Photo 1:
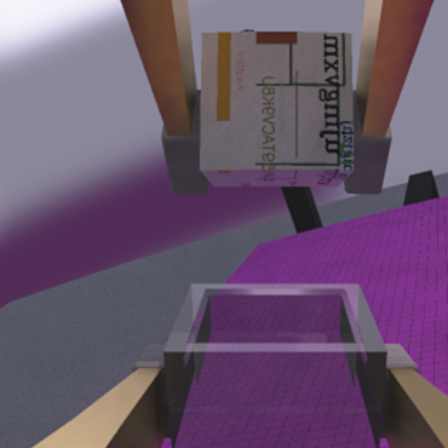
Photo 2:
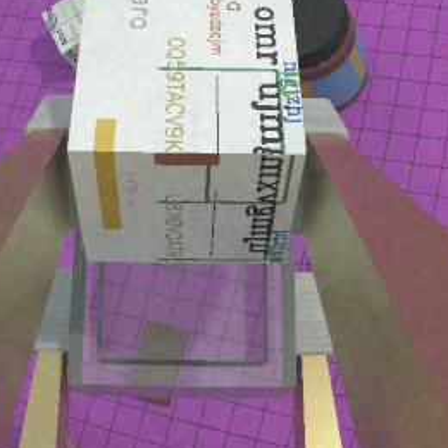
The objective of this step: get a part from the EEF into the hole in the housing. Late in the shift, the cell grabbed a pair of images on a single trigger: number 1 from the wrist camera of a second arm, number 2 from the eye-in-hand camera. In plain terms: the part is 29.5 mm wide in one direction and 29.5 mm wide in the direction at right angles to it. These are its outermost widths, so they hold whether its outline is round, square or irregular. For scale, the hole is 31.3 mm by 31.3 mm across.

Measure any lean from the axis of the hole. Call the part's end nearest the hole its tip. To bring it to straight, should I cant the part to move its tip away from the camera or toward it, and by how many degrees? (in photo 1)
Tip away from the camera, 15°
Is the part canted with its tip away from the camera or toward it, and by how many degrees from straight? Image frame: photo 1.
Tip toward the camera, 15°
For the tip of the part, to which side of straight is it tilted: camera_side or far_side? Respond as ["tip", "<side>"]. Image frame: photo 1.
["tip", "camera_side"]
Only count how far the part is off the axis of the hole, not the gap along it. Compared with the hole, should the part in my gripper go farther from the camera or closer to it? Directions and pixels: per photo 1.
It should go closer to the camera.
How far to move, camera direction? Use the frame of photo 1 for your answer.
9.0 mm toward the camera.
